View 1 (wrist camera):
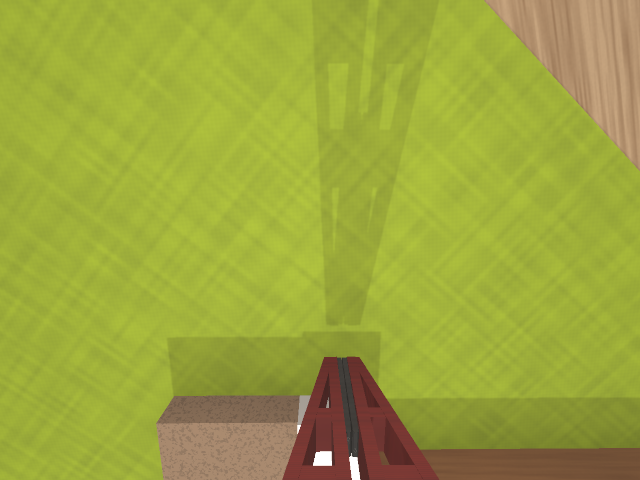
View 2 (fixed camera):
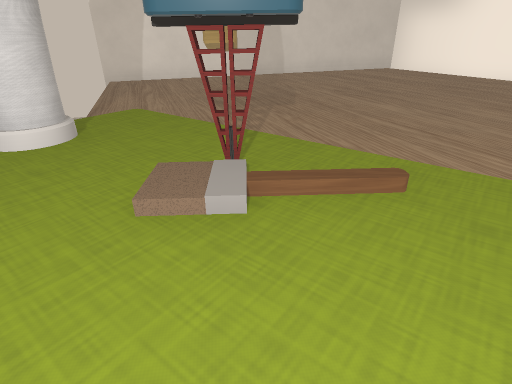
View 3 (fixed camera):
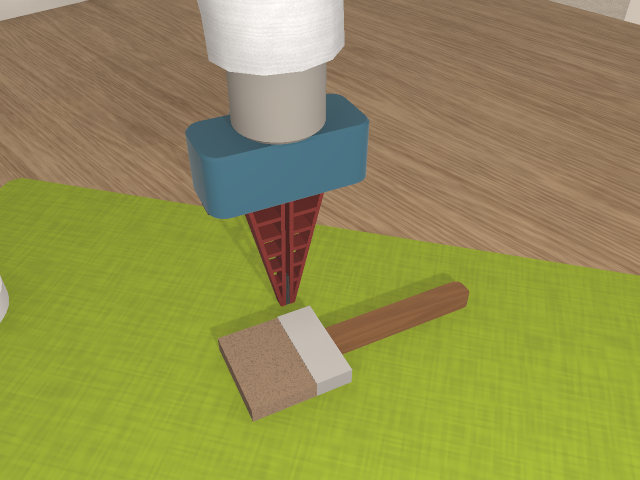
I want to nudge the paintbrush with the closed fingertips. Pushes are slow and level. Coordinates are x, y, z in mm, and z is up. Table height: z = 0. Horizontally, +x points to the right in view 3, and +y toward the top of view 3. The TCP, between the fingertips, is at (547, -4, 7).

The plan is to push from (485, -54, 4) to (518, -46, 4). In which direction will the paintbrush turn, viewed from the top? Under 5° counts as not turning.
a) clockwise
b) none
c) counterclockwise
b
